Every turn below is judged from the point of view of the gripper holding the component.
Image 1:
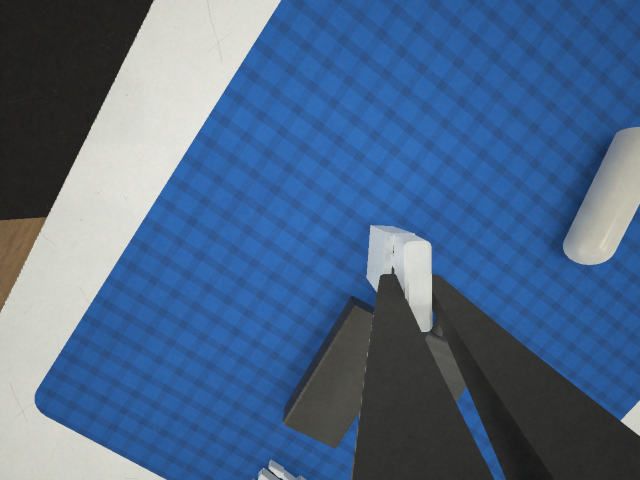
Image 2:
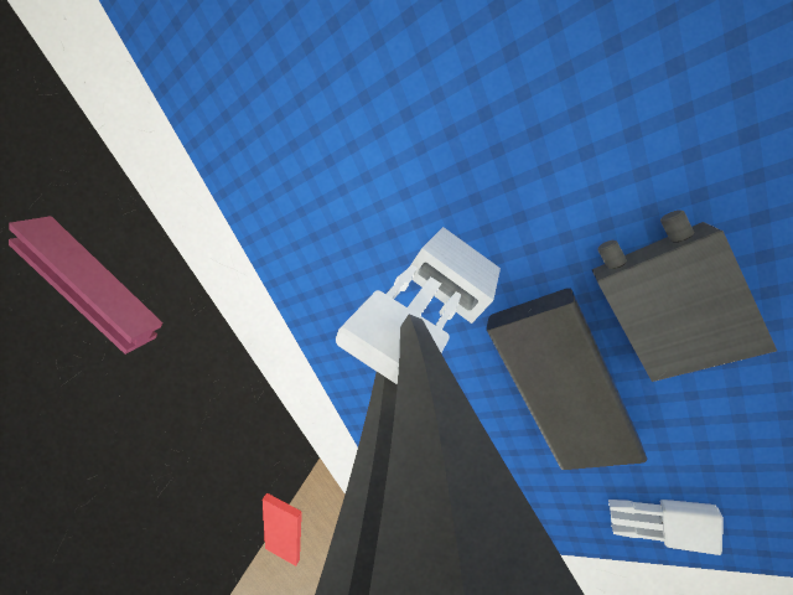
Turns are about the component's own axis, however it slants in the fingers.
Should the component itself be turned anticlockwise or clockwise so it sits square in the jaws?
clockwise
